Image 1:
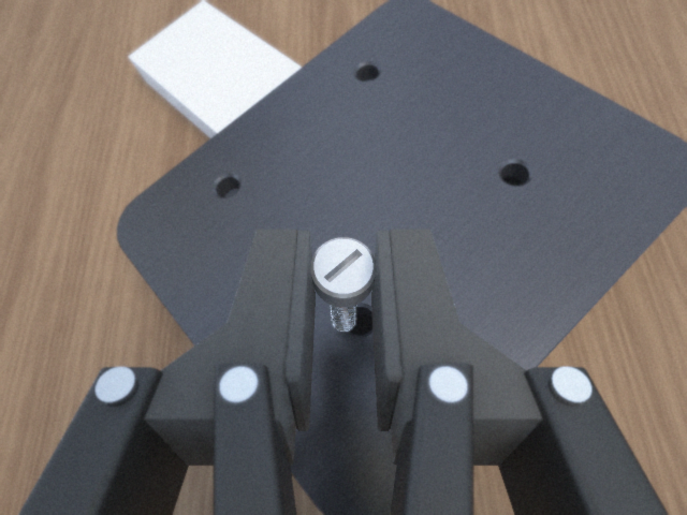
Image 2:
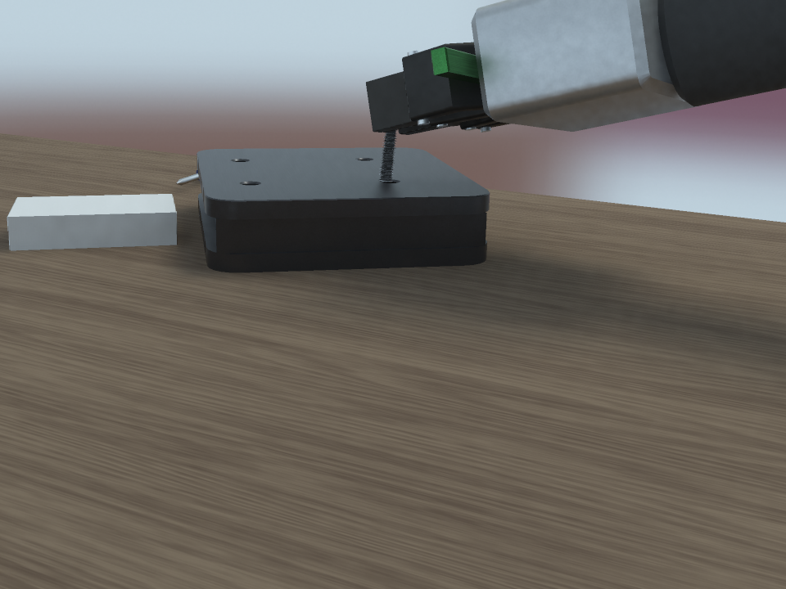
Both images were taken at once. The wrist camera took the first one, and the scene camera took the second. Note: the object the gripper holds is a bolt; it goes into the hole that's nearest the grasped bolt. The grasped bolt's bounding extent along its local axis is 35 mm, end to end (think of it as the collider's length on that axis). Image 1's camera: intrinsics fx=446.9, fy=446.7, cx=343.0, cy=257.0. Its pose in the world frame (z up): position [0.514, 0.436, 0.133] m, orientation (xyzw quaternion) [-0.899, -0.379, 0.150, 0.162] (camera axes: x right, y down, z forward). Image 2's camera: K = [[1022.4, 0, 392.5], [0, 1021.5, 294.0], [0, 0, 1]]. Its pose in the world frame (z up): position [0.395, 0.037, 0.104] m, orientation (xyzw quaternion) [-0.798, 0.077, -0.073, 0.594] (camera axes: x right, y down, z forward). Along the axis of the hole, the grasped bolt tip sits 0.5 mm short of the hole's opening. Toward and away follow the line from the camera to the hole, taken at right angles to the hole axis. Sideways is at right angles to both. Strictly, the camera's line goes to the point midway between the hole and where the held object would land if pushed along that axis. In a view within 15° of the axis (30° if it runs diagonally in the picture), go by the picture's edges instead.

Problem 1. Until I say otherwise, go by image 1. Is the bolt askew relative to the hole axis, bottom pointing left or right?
left
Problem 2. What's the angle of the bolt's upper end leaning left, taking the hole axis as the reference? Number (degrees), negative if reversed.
-7
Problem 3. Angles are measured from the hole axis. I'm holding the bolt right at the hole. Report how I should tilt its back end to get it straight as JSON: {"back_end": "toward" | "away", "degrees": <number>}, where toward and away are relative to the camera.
{"back_end": "away", "degrees": 4}
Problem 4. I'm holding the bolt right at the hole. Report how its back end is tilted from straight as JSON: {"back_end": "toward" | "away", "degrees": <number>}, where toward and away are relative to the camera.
{"back_end": "toward", "degrees": 4}
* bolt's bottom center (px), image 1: [343, 320]
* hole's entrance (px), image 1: [359, 319]
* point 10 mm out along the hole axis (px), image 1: [354, 307]
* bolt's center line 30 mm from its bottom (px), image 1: [343, 276]
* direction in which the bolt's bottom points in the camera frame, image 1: [0.00, 0.40, 0.92]
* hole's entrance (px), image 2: [390, 181]
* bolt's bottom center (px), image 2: [385, 181]
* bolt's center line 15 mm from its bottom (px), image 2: [389, 144]
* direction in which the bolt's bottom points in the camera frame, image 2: [-0.11, 0.98, 0.17]
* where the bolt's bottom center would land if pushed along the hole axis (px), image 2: [385, 182]
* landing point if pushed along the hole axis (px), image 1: [343, 321]
